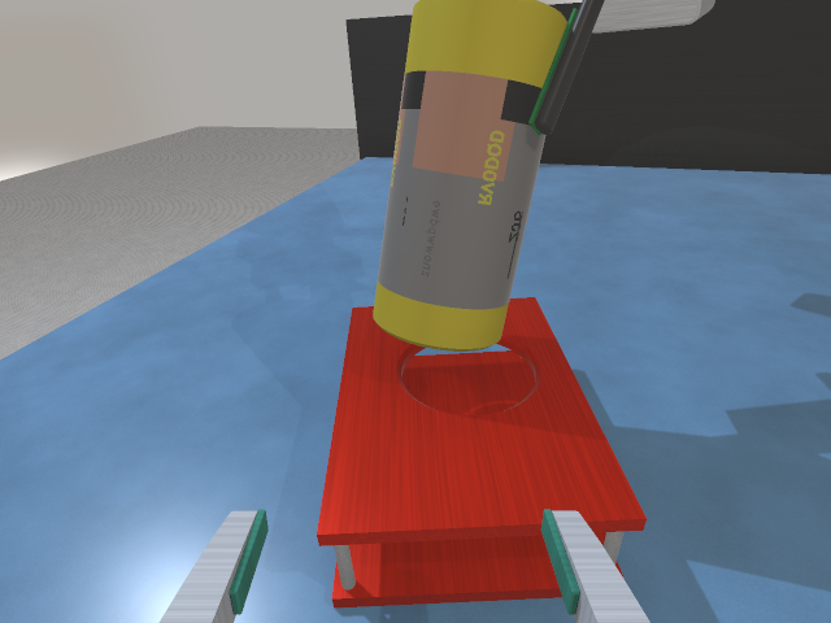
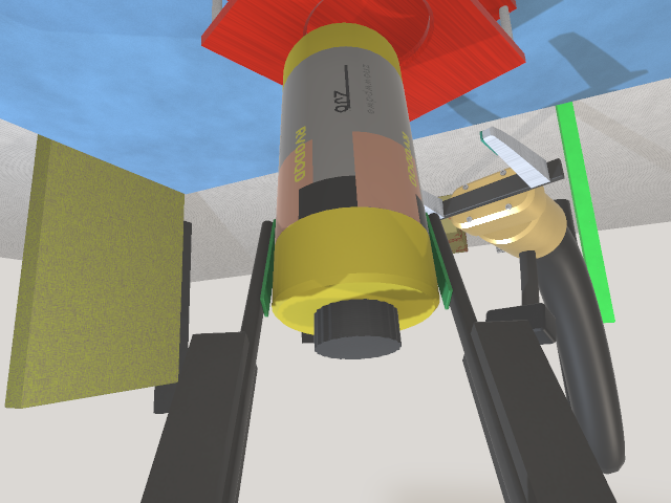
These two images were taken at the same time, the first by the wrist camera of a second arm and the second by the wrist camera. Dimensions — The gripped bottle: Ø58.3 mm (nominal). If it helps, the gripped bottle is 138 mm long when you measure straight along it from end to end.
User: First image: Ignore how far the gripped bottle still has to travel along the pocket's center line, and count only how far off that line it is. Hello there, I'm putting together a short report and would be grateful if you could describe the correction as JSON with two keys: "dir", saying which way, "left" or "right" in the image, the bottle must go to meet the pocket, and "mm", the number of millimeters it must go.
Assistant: {"dir": "right", "mm": 14.0}

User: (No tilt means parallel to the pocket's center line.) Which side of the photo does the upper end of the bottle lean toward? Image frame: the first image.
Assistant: The right.

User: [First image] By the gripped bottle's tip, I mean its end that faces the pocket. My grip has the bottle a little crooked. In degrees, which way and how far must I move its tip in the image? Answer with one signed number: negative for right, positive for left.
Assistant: -10.5°

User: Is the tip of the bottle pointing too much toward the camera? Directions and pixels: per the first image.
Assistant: Yes

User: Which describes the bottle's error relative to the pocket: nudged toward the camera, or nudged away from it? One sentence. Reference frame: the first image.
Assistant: It's nudged away from the camera.

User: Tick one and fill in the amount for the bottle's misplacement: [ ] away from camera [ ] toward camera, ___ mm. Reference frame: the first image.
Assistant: Away from camera, 5.3 mm

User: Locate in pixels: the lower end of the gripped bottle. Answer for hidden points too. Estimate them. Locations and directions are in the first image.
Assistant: [436, 327]

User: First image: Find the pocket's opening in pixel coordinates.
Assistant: [467, 366]

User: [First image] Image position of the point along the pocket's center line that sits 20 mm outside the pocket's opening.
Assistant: [467, 329]

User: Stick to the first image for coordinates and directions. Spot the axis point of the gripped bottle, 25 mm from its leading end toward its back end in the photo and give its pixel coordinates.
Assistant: [445, 273]

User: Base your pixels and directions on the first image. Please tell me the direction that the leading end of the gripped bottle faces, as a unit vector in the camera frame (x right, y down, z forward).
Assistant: [-0.14, 0.94, 0.30]

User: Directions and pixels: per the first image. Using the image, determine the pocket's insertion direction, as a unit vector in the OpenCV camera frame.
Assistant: [0.06, 0.86, 0.50]

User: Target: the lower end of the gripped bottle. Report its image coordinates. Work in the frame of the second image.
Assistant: [341, 77]

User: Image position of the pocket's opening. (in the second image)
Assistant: [367, 38]

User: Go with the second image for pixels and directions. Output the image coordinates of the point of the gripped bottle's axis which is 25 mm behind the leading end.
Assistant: [343, 112]

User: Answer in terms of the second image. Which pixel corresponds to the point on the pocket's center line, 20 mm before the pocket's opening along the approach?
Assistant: [370, 73]

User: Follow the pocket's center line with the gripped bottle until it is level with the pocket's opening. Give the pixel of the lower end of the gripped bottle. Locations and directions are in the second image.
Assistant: [339, 46]

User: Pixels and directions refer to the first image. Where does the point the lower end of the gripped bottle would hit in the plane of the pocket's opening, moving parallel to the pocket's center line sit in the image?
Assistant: [437, 359]

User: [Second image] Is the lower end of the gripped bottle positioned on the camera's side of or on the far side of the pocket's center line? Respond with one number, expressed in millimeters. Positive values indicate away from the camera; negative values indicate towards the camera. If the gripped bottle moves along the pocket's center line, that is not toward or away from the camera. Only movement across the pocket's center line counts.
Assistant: 3.9

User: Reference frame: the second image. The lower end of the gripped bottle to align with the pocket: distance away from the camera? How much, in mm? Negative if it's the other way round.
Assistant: -3.9
